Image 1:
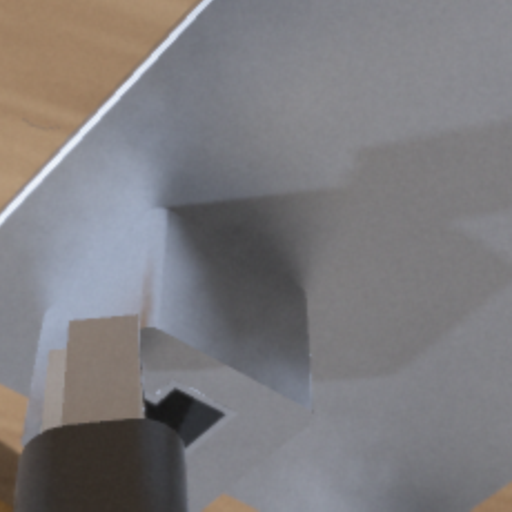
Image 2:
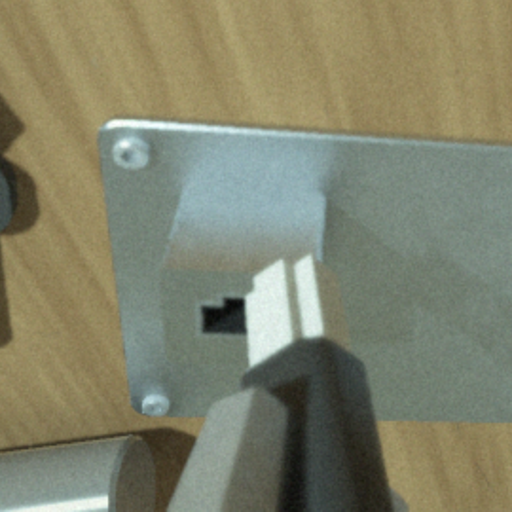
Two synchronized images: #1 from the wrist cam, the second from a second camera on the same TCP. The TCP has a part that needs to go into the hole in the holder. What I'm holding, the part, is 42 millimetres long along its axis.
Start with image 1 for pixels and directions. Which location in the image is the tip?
[107, 363]

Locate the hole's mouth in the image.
[167, 429]

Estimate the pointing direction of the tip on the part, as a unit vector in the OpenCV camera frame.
[-0.12, -0.38, 0.92]

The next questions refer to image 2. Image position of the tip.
[292, 284]

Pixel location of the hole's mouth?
[240, 320]

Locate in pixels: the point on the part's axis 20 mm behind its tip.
[307, 409]

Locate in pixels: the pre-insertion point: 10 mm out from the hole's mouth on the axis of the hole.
[231, 378]

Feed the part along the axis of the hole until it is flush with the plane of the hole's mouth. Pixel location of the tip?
[294, 267]

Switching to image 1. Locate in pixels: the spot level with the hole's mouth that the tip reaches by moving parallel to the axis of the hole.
[110, 338]

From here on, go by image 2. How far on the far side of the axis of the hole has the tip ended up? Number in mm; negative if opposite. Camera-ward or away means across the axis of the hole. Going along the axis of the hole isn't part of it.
-13.4

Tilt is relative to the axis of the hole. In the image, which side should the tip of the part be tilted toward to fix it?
Right

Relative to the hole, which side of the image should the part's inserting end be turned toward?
Right

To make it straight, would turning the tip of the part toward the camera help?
Yes

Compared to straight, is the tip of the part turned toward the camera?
No

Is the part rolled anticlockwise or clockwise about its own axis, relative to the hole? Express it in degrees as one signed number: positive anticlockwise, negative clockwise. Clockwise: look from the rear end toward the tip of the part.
40.2

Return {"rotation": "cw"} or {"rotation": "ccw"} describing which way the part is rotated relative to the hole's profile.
{"rotation": "ccw"}

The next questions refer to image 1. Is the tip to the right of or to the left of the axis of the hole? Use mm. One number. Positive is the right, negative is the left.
-6.6

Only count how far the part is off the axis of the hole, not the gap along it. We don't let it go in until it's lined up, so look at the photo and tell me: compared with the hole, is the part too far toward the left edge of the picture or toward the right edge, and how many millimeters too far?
Toward the left edge, 6.6 mm
